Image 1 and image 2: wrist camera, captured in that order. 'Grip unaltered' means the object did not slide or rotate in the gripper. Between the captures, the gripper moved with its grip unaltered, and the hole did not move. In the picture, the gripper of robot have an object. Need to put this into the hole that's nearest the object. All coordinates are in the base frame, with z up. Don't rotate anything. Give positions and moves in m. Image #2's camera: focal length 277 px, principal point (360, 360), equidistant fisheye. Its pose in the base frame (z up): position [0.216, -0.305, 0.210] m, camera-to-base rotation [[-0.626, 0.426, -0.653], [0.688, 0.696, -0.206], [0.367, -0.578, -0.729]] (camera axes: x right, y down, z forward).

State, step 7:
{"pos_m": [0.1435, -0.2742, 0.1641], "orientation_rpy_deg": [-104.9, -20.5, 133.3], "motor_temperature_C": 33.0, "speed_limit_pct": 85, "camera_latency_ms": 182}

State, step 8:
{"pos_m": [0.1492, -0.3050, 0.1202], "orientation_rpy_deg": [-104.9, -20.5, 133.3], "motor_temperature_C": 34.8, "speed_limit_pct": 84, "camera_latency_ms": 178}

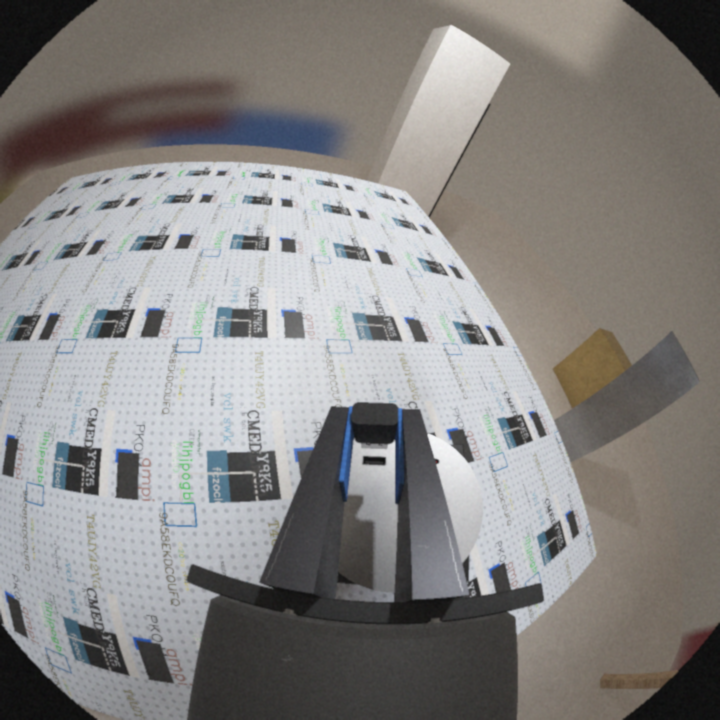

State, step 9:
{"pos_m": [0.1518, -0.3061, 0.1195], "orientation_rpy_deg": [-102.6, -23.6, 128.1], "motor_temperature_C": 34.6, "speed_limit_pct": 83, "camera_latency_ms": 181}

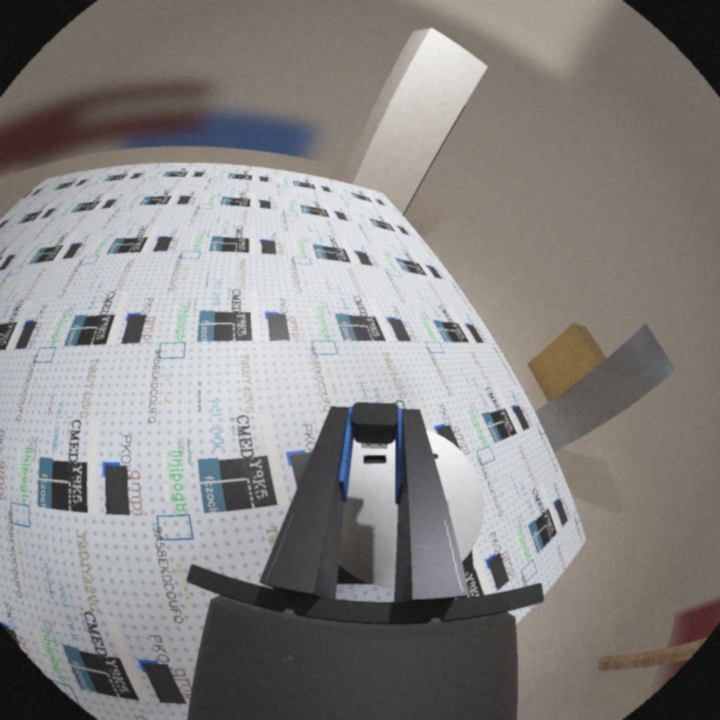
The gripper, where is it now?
[0.1518, -0.3061, 0.1195]
